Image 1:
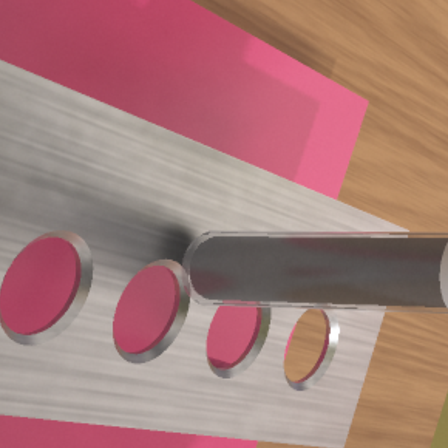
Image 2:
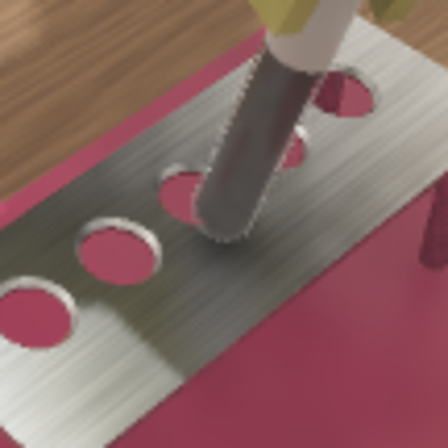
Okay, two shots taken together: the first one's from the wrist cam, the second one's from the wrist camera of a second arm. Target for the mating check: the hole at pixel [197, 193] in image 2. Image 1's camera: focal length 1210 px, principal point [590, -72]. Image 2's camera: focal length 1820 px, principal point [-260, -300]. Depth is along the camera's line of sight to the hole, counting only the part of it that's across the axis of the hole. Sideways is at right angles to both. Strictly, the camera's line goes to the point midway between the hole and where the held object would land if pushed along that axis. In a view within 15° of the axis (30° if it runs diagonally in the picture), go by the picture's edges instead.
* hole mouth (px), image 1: [153, 311]
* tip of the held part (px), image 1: [204, 267]
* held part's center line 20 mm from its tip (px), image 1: [322, 270]
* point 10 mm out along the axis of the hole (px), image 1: [208, 327]
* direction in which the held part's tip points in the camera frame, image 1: [-0.92, 0.09, 0.39]
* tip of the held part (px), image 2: [218, 218]
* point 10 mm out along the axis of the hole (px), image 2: [204, 148]
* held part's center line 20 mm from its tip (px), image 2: [256, 137]
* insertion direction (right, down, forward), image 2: [0.01, 0.86, 0.51]
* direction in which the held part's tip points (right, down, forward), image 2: [-0.13, 0.78, 0.61]
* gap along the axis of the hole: 2.7 mm
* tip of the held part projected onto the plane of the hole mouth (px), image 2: [216, 230]
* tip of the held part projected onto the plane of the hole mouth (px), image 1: [189, 263]
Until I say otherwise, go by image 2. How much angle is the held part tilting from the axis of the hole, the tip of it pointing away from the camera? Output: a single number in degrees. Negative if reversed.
4
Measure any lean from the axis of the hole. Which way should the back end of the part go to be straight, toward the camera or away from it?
Away from the camera, by 4°.
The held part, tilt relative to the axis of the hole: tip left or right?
left
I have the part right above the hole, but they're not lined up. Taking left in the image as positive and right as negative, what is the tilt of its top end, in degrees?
-10°
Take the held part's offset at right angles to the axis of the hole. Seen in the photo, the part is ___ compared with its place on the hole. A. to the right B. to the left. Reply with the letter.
A
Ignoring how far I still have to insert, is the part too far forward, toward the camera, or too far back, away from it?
It's too far forward.
